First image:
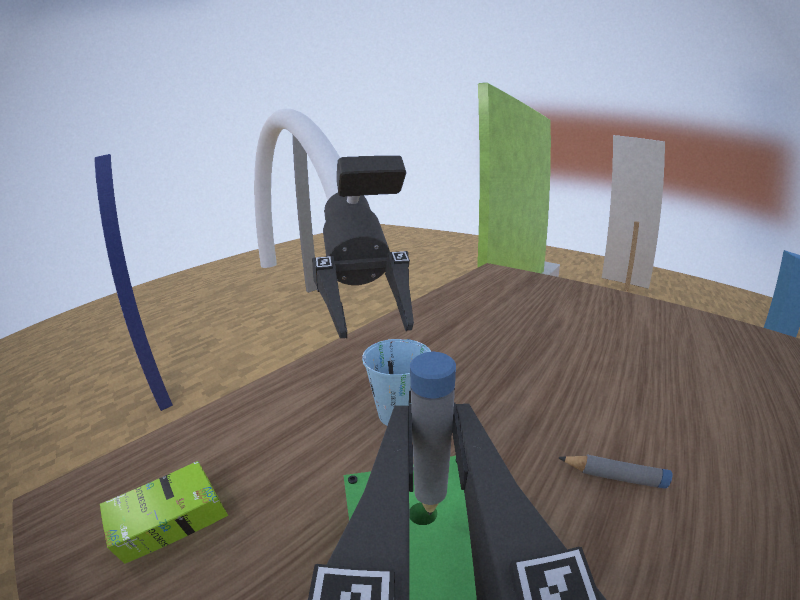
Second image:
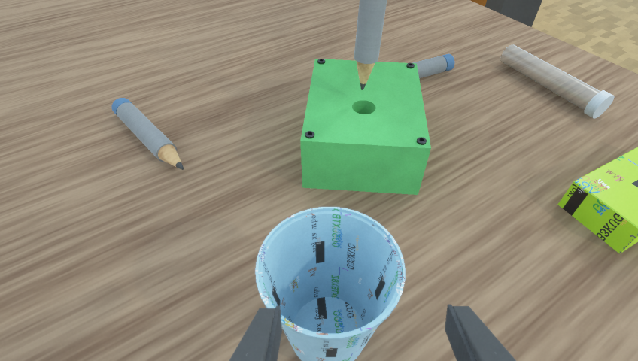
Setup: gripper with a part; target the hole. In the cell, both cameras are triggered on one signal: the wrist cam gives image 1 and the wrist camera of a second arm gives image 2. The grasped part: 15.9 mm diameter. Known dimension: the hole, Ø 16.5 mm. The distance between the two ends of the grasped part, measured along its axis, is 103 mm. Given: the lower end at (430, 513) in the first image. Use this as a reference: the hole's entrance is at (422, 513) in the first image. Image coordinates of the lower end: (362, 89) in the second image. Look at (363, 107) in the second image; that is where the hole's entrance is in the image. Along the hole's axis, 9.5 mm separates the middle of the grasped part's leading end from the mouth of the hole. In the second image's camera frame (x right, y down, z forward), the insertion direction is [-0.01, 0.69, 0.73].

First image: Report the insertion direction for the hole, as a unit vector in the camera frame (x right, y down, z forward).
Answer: [0.03, 0.93, 0.37]
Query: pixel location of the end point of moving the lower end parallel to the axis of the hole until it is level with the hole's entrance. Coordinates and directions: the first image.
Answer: (429, 522)
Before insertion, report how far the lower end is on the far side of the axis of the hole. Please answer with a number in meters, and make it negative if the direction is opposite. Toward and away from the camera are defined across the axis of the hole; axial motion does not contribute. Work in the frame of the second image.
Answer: 0.0067
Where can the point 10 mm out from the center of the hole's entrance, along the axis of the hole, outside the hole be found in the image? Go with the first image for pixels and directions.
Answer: (423, 504)
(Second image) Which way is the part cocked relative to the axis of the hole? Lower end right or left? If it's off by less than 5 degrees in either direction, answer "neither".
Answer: neither
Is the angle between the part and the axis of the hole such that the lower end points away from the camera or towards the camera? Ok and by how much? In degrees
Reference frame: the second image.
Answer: Towards, 2 degrees
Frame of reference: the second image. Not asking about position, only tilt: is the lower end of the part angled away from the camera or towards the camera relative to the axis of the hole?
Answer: Towards
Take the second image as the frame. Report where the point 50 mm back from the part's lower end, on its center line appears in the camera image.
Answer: (371, 16)
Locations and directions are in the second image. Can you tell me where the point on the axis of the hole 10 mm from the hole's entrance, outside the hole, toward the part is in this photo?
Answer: (365, 94)
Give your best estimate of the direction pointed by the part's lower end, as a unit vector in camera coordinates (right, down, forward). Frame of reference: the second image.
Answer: [-0.04, 0.71, 0.70]
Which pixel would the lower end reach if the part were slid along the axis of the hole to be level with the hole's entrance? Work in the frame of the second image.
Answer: (361, 101)
